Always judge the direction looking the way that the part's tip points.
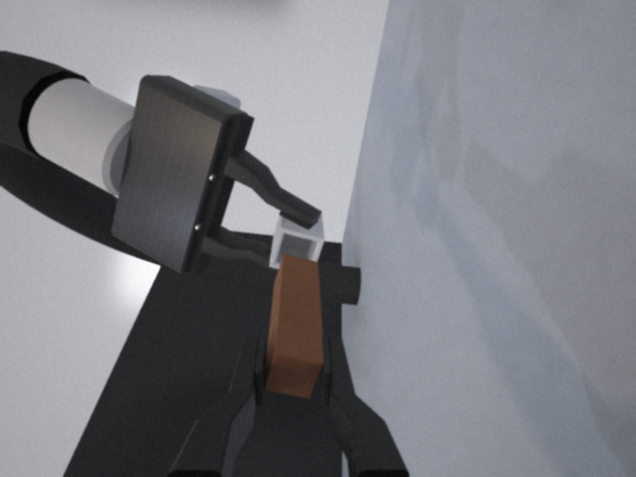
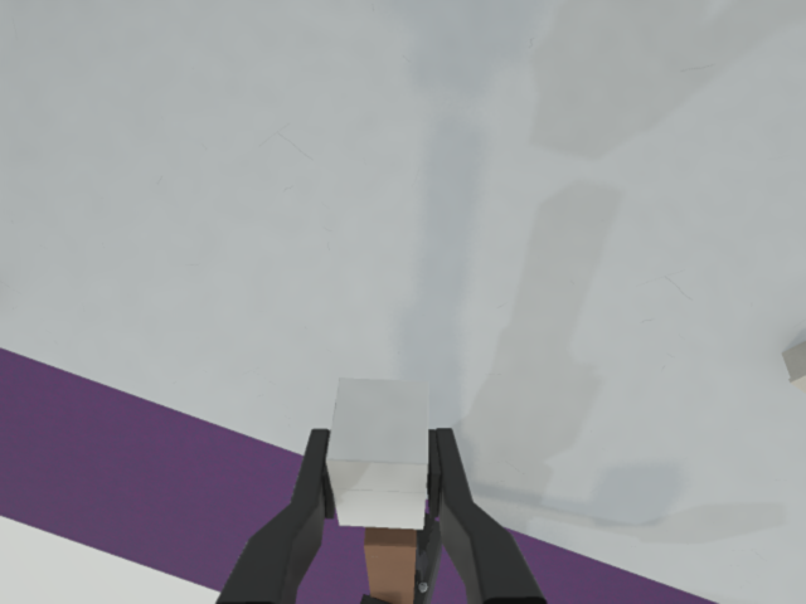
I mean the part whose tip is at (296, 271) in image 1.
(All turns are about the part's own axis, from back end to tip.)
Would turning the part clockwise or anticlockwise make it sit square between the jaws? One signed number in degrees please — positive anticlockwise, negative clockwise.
15
